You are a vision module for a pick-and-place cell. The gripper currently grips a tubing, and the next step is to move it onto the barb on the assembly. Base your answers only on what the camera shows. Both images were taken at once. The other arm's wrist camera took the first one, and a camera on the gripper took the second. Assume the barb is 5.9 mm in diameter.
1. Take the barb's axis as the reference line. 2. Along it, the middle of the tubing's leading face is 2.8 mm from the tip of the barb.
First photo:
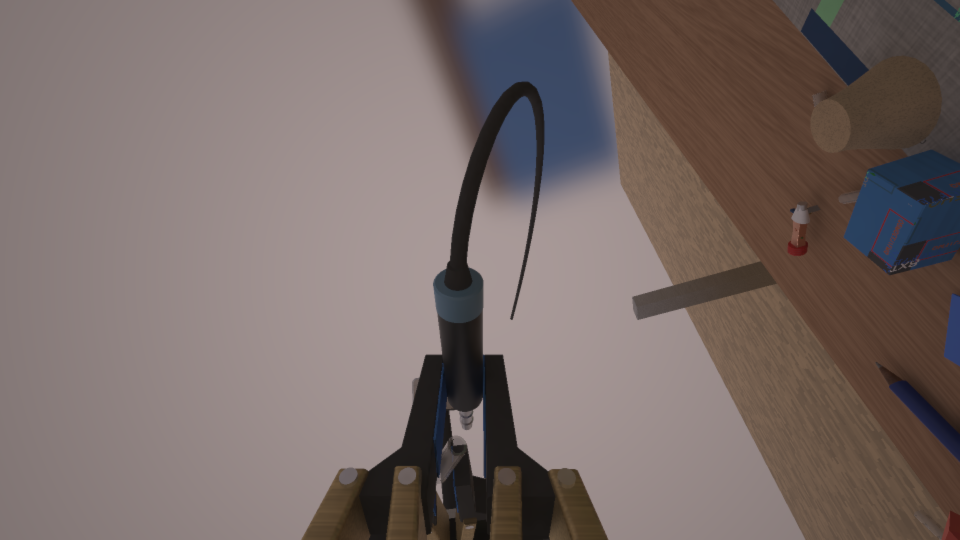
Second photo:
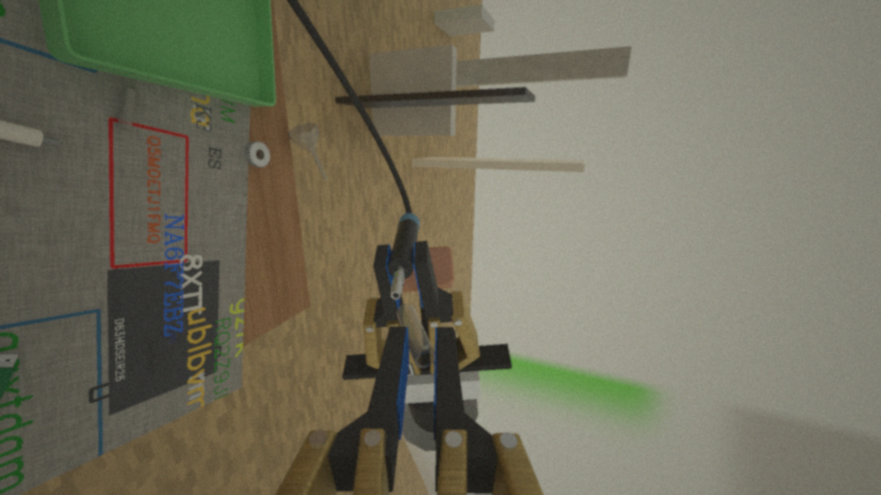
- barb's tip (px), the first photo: (466, 425)
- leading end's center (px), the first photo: (457, 445)
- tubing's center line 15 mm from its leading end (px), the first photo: (448, 459)
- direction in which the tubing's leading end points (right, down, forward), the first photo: [0.31, -0.70, -0.64]
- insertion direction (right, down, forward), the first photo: [-0.02, -0.74, -0.67]
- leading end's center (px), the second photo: (405, 311)
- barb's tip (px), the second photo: (395, 295)
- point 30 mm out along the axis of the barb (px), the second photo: (387, 340)
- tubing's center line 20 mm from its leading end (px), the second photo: (416, 337)
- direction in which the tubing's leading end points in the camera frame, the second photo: [-0.31, -0.42, 0.85]
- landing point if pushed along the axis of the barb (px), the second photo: (406, 307)
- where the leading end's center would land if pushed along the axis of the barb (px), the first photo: (457, 442)
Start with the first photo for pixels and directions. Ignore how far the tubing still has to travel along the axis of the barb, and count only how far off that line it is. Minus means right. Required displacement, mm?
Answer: -4.7 mm
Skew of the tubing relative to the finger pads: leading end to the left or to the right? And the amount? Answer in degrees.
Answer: 19° right
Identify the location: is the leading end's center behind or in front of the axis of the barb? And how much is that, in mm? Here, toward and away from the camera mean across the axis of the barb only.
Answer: 7.1 mm in front
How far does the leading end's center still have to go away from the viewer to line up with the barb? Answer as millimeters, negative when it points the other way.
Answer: 7.1
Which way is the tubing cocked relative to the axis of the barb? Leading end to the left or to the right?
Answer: right
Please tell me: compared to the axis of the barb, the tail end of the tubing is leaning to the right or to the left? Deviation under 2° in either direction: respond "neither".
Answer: left
